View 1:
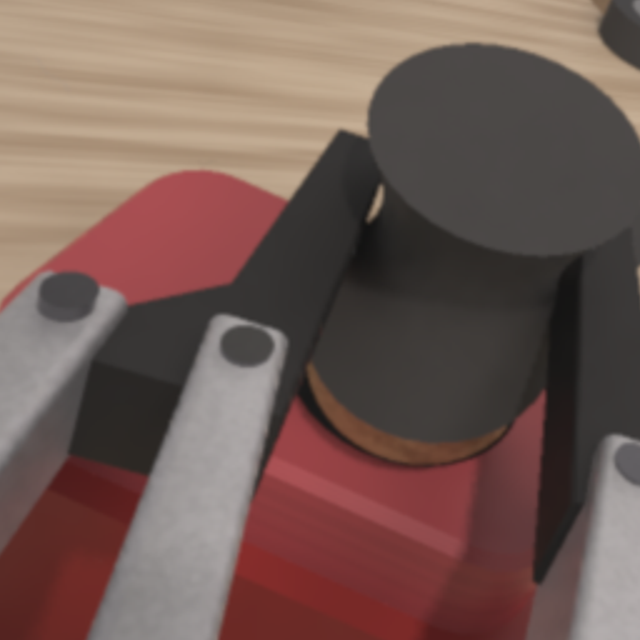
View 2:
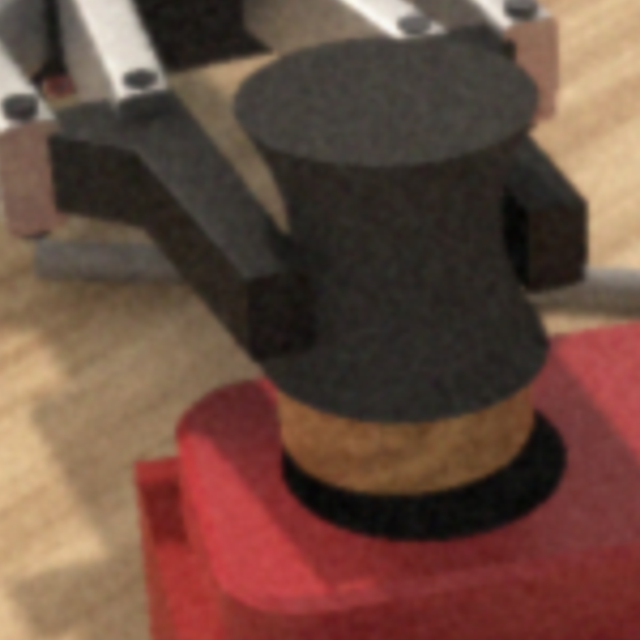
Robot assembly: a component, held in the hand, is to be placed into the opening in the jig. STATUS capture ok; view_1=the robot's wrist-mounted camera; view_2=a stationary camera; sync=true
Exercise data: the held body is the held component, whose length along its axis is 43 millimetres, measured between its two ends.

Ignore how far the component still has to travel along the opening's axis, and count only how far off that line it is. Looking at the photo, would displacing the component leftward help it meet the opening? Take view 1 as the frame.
Yes

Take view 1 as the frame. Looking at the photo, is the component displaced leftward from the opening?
No

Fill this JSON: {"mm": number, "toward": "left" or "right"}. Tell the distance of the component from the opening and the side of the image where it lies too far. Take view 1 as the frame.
{"mm": 1.0, "toward": "right"}

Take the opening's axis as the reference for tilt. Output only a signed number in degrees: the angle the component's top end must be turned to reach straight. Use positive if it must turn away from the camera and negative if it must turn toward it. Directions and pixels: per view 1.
5

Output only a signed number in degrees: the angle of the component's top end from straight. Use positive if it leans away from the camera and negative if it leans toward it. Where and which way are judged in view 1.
-5

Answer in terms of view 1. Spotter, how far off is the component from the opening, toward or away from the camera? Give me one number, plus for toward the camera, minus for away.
+2.8 mm

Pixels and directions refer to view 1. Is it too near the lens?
Yes

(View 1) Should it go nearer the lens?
No
